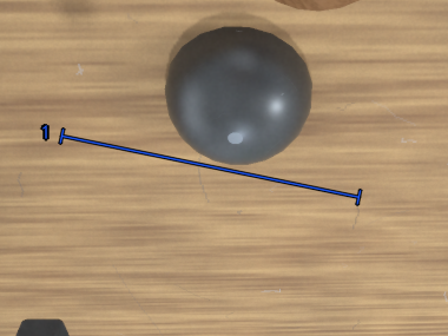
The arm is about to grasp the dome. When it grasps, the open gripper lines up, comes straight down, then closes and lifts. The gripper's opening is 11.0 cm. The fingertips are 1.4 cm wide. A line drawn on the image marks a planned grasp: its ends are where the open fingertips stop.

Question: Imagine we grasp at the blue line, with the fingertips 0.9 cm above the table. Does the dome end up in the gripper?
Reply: No.
